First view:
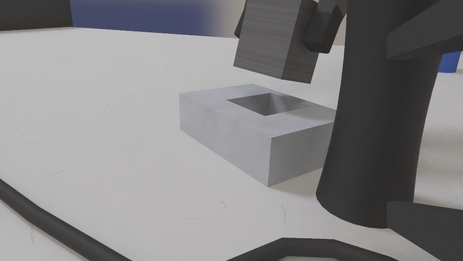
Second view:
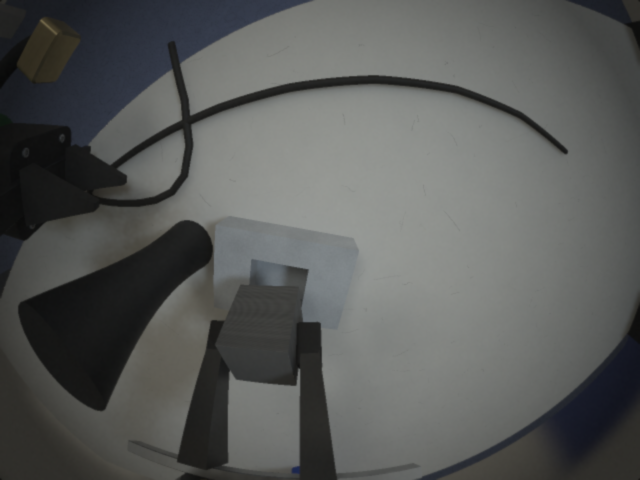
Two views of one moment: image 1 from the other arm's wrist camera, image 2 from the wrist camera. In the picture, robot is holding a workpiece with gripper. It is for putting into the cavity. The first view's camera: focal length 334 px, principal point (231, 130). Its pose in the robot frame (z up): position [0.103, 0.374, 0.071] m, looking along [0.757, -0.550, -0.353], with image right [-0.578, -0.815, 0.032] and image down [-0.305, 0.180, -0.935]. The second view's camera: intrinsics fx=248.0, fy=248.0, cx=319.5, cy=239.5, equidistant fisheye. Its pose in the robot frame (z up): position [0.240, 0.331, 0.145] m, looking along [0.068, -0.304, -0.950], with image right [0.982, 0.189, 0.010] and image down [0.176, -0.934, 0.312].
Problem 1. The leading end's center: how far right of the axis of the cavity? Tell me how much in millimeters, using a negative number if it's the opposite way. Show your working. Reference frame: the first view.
Leading end at (272, 75), cavity at (268, 103)
Gap along the axis ≈ 14.5 mm
Pushed straight in, it lands at (270, 102)
Its miss has a component of 2.1 px right
Scale that way ≈ 1.89 px/mm
Offset = 2.1 / 1.89 = 1.1 mm
Answer: 1.1

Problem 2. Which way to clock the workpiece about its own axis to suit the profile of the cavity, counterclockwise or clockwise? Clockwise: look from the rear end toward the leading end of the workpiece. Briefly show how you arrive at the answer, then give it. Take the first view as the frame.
Across its leading end, its midline runs from (250, 69) to (296, 81)
Matched to the cavity, that would run from (254, 69) to (292, 81)
So it's rolled about 13° counterclockwise
Answer: Clockwise

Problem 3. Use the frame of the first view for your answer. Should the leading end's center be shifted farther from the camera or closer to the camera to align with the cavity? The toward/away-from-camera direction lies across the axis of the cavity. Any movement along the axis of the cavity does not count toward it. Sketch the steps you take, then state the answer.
The first view: leading end at (272, 75), cavity at (268, 103)
The second view: leading end at (273, 306), cavity at (276, 289)
Let g be the gap along the axis, d the offset away from the first view's camera, and s the offset to the right in the first view
s ≈ 1.1 mm
In the first view it looks 14.5 mm out along the axis: 0.96 g + 0.27 d = 14.5
In the second view it looks 1.1 mm across the axis (right is positive): 0.82 d - 0.57 s = 1.1
Solving: g = 14.5 mm, d = 2.1 mm
Answer: Closer

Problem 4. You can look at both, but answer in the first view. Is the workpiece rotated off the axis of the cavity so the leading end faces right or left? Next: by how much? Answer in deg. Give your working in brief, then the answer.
Leading end at (272, 75)
30 mm back along its center line: (287, 15)
If it were straight, that would be at (276, 14)
The difference has a component of 10.8 px right
At about 2.04 px/mm, that's 10.8 / 2.04 = 5.3 mm
Its rear end leans asin(5.3 / 30) = 10° that way, so its leading end points left
Answer: Left, 10 degrees

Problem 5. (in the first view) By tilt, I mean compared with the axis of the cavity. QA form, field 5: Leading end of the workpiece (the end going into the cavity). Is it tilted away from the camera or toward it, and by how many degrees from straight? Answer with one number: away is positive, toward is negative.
-8°
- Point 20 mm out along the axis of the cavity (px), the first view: (270, 65)
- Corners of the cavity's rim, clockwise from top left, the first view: (225, 99), (270, 92), (311, 106), (264, 116)
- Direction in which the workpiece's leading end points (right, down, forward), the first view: [-0.22, 0.95, 0.23]
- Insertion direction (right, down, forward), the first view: [-0.03, 0.94, 0.35]
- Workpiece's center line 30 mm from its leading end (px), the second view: (261, 354)
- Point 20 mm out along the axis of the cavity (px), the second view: (270, 308)
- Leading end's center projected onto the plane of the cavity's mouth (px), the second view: (277, 292)

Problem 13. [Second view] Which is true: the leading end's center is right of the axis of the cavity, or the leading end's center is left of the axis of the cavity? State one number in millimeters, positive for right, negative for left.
1.0

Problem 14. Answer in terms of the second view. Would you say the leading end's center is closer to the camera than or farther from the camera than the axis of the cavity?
Farther

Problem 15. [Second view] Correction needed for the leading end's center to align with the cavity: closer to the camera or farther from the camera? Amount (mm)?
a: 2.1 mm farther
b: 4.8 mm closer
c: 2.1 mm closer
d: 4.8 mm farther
c
